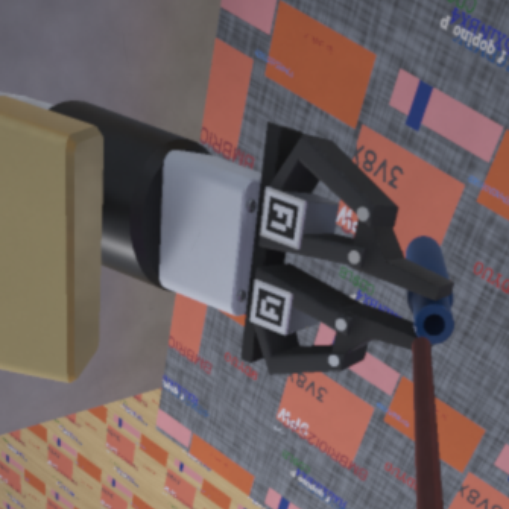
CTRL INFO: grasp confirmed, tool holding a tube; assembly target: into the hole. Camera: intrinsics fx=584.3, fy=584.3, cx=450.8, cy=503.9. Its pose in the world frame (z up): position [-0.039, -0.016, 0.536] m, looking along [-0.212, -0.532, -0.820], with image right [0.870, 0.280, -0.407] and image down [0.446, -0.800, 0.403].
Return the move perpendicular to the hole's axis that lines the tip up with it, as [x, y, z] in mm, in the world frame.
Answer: [3.3, 5.6, -1.9]
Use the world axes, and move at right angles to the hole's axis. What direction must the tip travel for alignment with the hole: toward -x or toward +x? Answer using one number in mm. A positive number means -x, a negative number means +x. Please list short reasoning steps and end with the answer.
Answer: Move to the right ≈ 5.6 mm, along [0.81, 0.37, -0.46]
Move further from the camera ≈ -3.8 mm, along [0.32, -0.93, -0.18]
x: 5.6 × 0.81 + -3.8 × 0.32 = 3.3 mm
Final answer: -3.3
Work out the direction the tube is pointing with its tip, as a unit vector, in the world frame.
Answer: [-0.51, 0.12, -0.85]
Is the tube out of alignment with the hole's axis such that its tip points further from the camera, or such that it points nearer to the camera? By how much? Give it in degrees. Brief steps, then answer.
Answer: If it were straight, the tube would be seen about 20° from end-on
It's seen about 27° from end-on
Its rear end leans 27 - 20 = 7° further from the camera, so its tip points nearer to the camera
Final answer: nearer, 7°
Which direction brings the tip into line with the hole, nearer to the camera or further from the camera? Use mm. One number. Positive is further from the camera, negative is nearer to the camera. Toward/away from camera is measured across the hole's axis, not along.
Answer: -3.8
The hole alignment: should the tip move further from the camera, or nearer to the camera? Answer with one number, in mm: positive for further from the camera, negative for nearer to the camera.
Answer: -3.8
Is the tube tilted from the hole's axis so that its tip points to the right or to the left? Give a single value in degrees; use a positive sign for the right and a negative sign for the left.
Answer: 1
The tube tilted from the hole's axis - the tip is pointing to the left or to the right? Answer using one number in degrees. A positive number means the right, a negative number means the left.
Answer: 1
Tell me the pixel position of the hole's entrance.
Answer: (434, 325)
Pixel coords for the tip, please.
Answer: (421, 345)
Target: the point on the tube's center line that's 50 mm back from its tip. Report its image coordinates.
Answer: (425, 421)
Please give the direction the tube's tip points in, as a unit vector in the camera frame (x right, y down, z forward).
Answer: [-0.06, -0.66, 0.74]
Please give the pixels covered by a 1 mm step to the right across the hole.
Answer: 2.6
